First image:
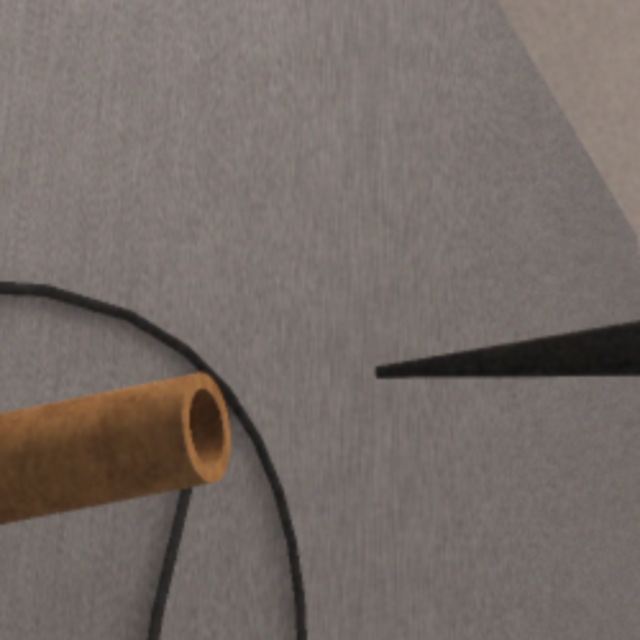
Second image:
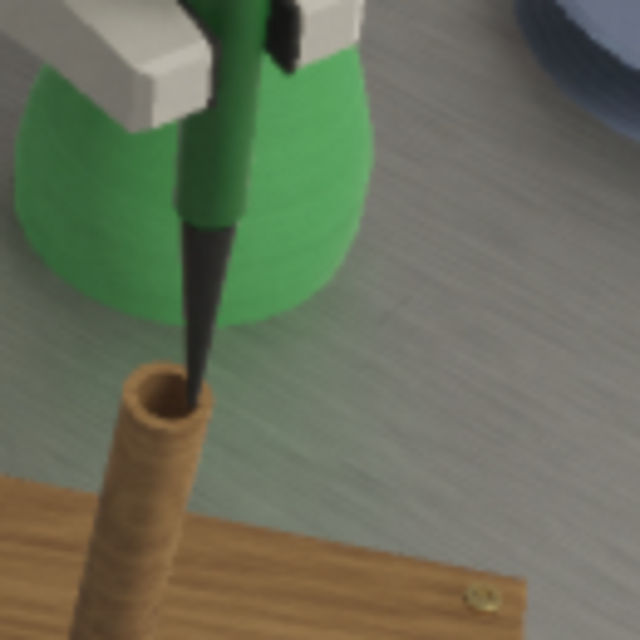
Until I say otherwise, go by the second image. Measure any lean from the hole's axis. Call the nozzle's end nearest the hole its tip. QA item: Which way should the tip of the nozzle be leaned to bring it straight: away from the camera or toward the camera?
The tip should be leaned 4.5° toward the camera.
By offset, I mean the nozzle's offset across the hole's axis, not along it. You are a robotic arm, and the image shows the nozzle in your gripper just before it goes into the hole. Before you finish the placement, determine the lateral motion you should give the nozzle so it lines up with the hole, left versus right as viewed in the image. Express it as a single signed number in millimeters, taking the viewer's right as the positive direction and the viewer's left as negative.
-2 mm
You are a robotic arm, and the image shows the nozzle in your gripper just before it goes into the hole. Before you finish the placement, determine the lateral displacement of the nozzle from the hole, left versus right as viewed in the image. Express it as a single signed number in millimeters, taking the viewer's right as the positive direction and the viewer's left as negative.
+2 mm
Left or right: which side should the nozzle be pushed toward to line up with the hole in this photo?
left
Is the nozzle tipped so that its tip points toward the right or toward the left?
Its tip points toward the right.
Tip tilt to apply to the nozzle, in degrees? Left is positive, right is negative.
+5.7°
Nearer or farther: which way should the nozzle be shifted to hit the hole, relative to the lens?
Farther
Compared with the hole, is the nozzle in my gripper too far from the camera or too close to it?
It's too close to the camera.
